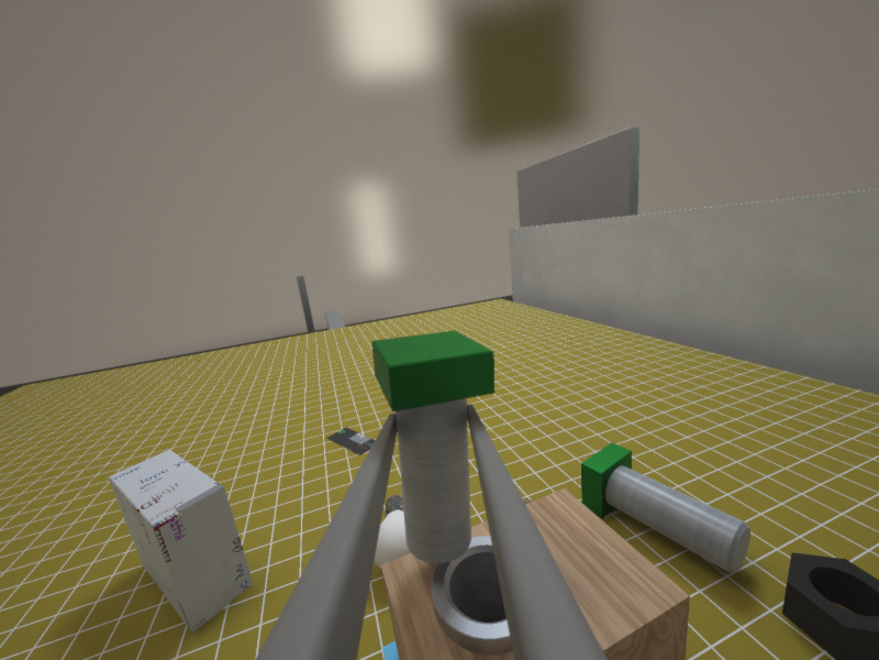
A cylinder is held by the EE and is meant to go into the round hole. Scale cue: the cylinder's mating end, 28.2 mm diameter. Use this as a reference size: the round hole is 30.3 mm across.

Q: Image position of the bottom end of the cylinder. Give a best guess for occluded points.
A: (438, 539)
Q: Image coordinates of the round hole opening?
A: (486, 580)
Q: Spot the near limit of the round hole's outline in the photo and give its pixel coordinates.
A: (493, 618)
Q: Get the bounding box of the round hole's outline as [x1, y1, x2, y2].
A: [448, 548, 525, 618]
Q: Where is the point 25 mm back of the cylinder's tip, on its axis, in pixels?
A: (436, 489)
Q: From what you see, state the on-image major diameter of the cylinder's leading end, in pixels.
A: 56
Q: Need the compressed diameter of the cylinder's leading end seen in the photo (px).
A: 43
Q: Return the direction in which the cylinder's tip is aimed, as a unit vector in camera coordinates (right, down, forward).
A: [0.05, 0.97, 0.22]
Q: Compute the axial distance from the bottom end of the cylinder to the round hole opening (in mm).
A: 8.2
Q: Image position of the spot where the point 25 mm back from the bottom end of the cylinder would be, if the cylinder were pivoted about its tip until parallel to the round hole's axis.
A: (432, 490)
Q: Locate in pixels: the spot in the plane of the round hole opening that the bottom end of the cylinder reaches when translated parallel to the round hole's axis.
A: (441, 555)
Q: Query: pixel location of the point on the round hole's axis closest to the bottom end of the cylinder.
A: (484, 563)
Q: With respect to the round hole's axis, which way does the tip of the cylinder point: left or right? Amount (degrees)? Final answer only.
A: 4° left
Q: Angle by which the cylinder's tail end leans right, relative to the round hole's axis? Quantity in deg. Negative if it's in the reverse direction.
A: +4
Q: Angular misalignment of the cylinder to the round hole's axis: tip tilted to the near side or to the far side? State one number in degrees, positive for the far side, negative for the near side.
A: -2
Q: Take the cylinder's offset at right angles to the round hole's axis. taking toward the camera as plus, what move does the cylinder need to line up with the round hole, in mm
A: +14.5 mm
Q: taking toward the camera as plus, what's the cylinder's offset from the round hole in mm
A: -14.5 mm
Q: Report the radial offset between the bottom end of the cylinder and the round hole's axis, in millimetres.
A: 22.8
